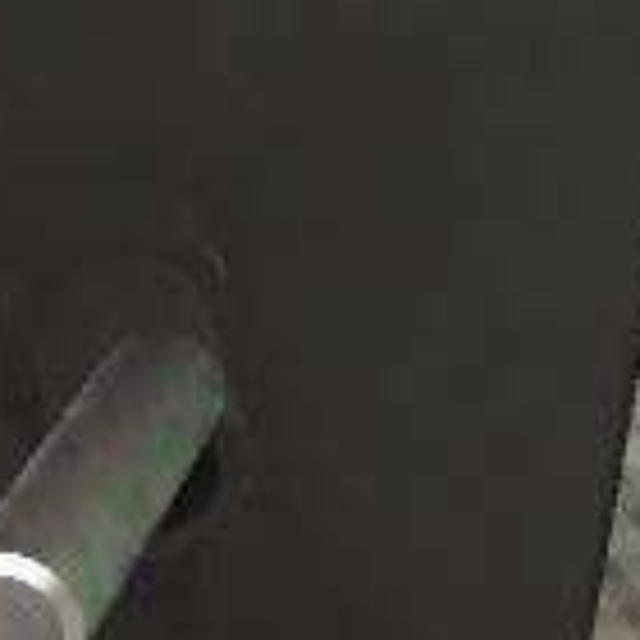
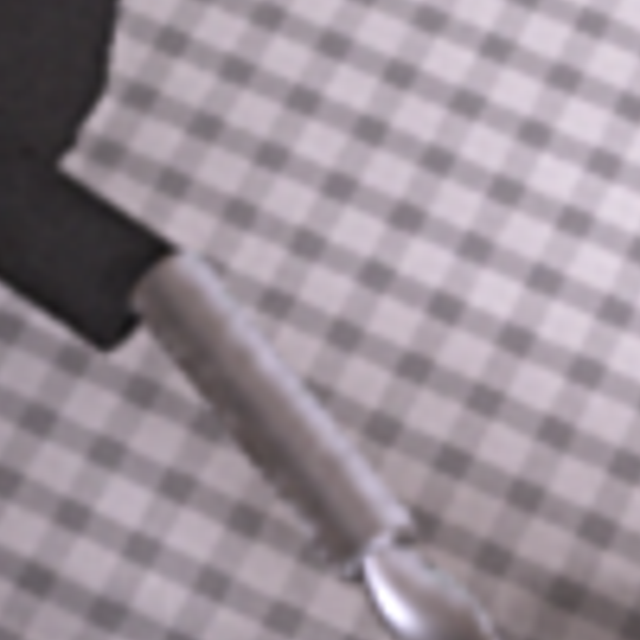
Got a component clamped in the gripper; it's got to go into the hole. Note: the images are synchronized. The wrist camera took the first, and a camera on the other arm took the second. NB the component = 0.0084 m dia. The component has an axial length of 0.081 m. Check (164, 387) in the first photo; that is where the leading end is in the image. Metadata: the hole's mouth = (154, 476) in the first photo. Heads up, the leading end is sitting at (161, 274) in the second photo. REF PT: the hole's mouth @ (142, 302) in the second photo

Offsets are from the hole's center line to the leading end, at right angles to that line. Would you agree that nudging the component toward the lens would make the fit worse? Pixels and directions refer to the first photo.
Yes
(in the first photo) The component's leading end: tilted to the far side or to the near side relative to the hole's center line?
Far side
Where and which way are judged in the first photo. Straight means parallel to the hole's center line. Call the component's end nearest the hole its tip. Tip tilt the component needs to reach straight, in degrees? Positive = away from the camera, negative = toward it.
-10°
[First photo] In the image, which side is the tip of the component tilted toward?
Right
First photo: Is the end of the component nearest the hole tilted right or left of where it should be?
right
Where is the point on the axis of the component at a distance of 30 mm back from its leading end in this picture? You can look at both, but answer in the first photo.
(36, 581)
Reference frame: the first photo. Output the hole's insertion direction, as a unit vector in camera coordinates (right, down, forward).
[-0.02, -0.54, 0.84]
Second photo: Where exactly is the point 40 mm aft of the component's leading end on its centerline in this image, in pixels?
(408, 590)
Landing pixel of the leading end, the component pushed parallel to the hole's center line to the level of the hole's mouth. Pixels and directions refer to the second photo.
(149, 267)
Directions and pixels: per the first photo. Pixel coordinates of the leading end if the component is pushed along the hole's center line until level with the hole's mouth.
(161, 377)
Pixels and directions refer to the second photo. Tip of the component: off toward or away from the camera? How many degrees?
Away, 14°
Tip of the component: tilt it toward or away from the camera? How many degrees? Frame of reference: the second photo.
Toward, 14°
